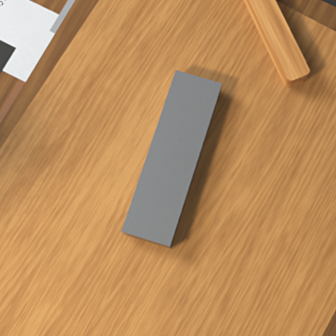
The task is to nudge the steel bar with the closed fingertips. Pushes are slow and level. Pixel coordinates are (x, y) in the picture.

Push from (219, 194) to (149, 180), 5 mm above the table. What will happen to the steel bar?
It slides, and turns clockwise by about 35° (seen from above).
